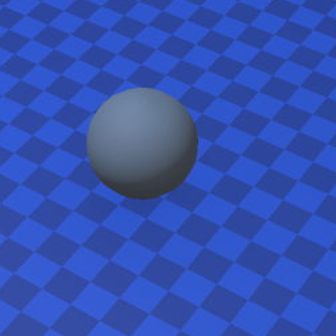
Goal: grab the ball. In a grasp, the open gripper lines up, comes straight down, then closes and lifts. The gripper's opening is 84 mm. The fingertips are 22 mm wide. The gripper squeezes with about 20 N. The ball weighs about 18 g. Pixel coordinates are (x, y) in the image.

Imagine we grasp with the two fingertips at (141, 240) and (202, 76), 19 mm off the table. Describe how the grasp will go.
It's held firmly, and lifts cleanly.
